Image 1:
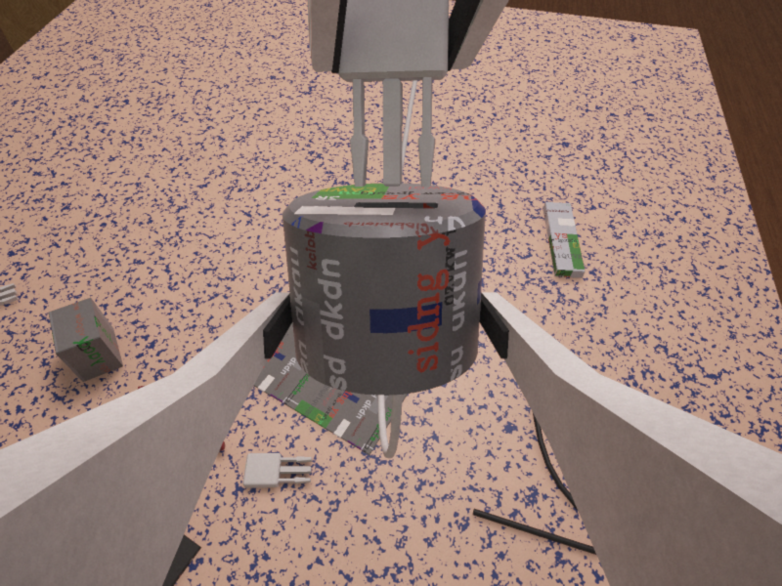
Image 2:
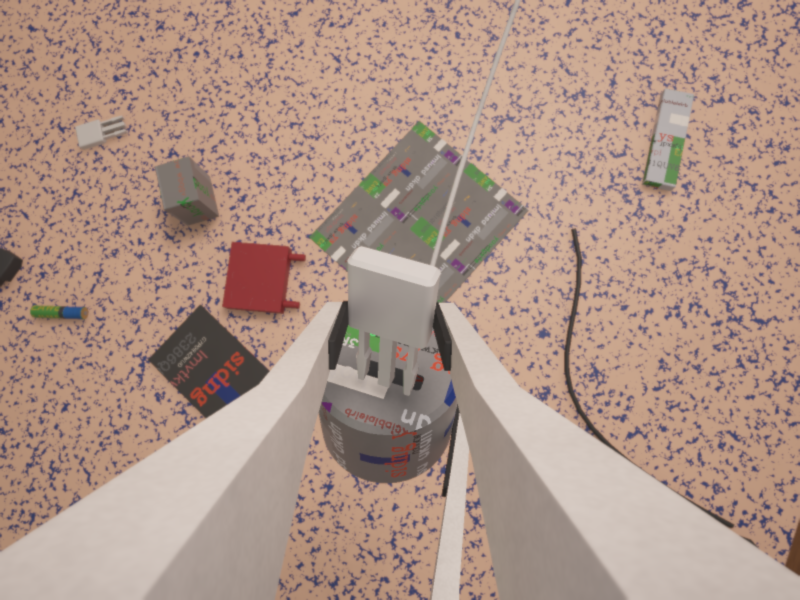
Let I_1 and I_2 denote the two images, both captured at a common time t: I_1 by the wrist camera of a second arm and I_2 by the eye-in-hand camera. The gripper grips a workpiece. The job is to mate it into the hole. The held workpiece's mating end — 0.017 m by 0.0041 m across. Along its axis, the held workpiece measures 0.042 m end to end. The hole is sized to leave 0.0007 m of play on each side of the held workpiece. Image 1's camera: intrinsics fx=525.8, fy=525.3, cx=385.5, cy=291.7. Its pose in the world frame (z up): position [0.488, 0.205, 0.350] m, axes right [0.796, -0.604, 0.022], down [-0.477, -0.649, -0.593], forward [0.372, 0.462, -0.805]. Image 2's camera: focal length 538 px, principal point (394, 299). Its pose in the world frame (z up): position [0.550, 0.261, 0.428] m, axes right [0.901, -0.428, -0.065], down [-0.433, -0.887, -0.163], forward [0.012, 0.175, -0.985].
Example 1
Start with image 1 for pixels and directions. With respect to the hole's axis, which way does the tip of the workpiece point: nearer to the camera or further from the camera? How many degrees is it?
8° nearer

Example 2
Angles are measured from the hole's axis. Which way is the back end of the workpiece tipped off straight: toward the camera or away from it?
The back end is tipped away from the camera.

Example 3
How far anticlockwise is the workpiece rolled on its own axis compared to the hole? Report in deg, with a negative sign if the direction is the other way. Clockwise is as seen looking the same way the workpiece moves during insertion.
-2

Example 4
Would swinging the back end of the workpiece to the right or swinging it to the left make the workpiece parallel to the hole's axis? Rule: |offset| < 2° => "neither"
neither

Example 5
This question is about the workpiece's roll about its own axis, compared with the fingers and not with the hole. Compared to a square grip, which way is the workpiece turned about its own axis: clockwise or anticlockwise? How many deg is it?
21° clockwise

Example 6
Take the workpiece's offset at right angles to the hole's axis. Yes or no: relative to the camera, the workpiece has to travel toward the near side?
No

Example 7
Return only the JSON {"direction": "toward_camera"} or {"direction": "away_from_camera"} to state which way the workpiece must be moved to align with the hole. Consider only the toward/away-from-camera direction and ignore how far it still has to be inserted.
{"direction": "away_from_camera"}

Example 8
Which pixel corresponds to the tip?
(392, 186)

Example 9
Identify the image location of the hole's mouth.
(396, 205)

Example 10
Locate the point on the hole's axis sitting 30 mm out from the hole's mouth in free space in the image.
(394, 54)

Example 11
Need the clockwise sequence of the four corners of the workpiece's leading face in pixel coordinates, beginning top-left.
(354, 186), (358, 185), (430, 185), (429, 186)

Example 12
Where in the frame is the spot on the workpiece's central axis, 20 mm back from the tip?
(392, 81)

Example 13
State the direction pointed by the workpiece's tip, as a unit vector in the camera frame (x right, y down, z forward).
[0.01, 0.97, 0.26]

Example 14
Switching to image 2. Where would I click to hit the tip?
(385, 381)

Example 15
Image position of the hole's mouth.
(392, 374)

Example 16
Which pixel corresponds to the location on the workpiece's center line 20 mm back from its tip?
(389, 332)

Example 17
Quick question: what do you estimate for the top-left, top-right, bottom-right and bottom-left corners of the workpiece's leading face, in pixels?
(363, 368), (414, 385), (409, 396), (357, 378)

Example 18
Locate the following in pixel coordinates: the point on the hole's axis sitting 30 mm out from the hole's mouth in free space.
(394, 310)

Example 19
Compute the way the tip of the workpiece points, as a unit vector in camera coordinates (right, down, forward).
[-0.05, 0.74, 0.68]

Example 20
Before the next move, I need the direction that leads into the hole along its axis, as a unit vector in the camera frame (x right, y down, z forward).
[-0.01, 0.64, 0.77]

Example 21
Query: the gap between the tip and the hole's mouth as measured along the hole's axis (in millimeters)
5

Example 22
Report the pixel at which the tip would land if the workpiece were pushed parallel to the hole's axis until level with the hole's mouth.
(385, 391)

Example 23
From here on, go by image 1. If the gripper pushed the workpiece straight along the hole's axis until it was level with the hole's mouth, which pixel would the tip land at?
(393, 211)

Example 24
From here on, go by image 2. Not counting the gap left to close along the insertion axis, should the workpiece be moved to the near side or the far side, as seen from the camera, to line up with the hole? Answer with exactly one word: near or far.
far

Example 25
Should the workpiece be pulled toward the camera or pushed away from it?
pushed

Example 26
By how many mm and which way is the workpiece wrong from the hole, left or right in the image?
2 mm left

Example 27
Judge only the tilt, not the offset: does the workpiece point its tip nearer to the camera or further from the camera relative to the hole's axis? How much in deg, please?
7° nearer

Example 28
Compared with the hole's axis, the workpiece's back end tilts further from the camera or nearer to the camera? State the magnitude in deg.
7° further
